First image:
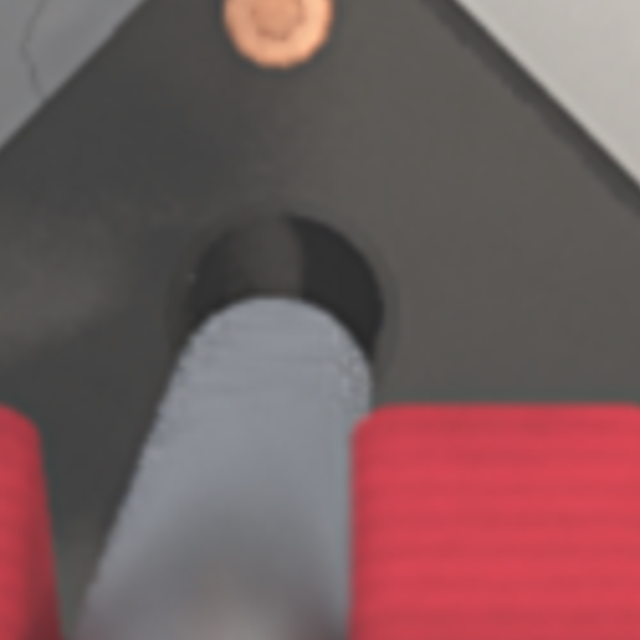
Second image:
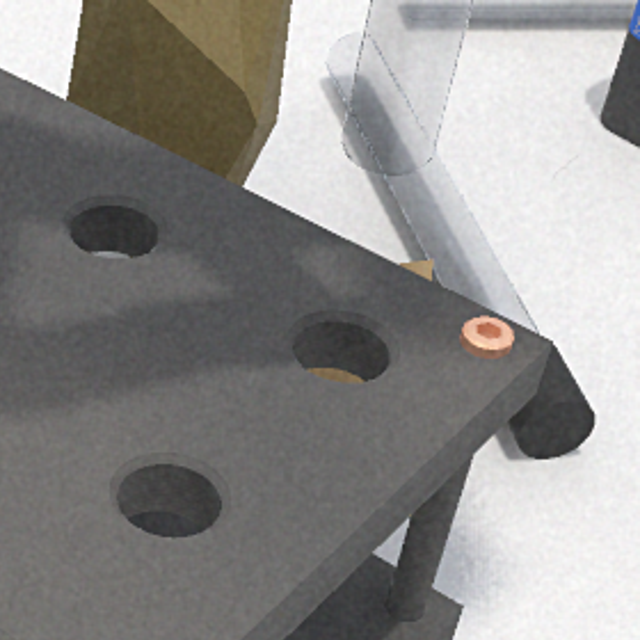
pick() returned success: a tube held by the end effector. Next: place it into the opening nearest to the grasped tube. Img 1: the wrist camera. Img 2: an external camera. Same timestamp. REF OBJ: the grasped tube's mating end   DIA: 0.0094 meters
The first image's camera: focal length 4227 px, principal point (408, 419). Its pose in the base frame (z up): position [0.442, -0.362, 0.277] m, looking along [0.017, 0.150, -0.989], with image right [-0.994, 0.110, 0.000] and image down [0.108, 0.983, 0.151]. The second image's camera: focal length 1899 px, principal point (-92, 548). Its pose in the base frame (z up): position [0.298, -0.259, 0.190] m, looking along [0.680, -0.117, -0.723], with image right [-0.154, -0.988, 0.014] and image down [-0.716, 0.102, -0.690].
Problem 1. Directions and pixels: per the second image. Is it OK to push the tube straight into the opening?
Yes. It's lined up and straight, so push it straight in.
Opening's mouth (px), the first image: (282, 317)
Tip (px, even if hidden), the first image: (273, 395)
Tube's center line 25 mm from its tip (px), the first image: (254, 483)
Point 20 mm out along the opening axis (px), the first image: (270, 370)
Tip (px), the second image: (386, 151)
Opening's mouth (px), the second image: (342, 345)
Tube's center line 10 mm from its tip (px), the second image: (406, 65)
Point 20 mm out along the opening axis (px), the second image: (377, 198)
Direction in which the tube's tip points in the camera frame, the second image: [-0.02, 0.69, 0.72]
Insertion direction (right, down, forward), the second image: [-0.01, 0.69, 0.72]
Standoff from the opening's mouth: 26.1 mm
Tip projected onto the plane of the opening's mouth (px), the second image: (340, 347)
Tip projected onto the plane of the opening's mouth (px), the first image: (288, 324)
